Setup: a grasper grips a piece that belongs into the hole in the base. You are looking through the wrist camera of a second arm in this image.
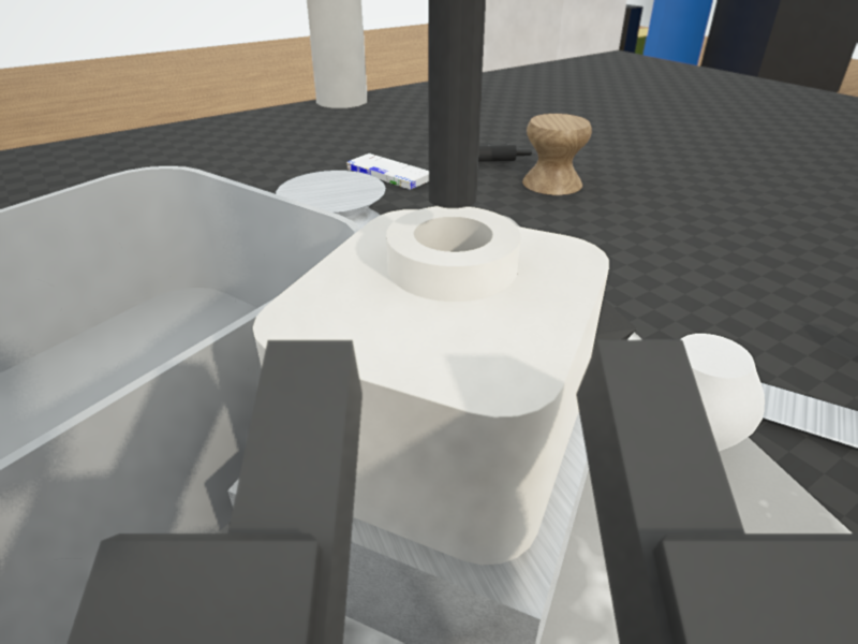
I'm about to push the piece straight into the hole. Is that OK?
Yes. It's lined up and straight, so slide it straight in.
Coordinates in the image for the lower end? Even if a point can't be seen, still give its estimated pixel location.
(452, 198)
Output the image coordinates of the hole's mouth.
(453, 233)
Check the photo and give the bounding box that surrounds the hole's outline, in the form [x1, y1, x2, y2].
[413, 216, 492, 252]
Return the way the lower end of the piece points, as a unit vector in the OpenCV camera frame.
[0.00, 0.82, 0.57]
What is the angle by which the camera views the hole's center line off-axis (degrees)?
64°
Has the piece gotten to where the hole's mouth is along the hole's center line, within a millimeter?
no
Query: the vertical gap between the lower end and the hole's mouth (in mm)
8.8 mm
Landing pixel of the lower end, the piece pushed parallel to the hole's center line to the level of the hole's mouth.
(451, 237)
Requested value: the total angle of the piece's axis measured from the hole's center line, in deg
0°
